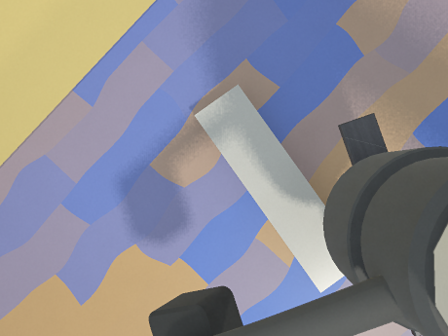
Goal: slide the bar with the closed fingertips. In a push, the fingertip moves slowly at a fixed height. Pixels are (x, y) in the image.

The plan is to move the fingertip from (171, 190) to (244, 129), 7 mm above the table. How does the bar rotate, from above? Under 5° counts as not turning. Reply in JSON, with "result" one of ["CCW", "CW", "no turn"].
{"result": "CW"}
